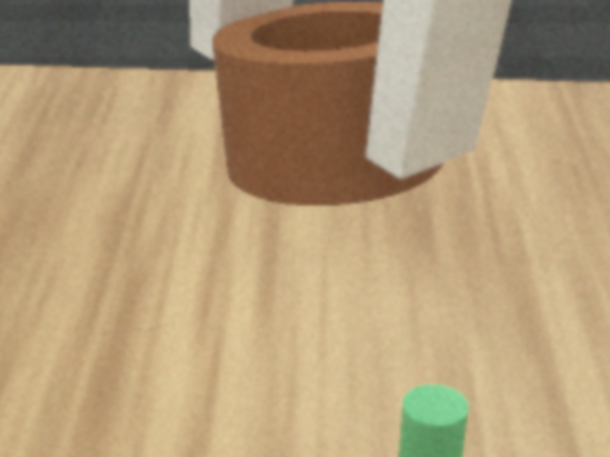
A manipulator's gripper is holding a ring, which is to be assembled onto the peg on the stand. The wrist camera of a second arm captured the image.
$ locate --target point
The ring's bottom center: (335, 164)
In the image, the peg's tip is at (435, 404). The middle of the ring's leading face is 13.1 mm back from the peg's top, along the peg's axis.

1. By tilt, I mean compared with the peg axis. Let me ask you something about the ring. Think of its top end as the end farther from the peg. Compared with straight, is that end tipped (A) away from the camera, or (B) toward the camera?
A

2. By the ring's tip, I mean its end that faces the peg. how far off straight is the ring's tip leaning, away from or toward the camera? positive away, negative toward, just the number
-5°

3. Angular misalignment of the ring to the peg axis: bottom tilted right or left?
Right

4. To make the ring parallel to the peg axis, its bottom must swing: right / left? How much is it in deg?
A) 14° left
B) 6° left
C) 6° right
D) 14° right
B

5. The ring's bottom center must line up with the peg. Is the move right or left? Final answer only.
Right

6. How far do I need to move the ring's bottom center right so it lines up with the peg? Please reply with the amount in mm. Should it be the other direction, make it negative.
13.0

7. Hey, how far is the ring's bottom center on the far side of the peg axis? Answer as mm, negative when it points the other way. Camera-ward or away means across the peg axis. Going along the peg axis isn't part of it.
29.0

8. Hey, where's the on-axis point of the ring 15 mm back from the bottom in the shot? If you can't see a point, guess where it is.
(327, 41)

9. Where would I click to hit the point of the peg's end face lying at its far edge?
(435, 384)

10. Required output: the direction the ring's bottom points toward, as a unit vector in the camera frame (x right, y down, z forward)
[0.07, 0.88, 0.47]

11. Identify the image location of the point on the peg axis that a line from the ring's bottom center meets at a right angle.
(445, 301)

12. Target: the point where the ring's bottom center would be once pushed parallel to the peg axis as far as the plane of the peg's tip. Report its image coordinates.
(332, 257)
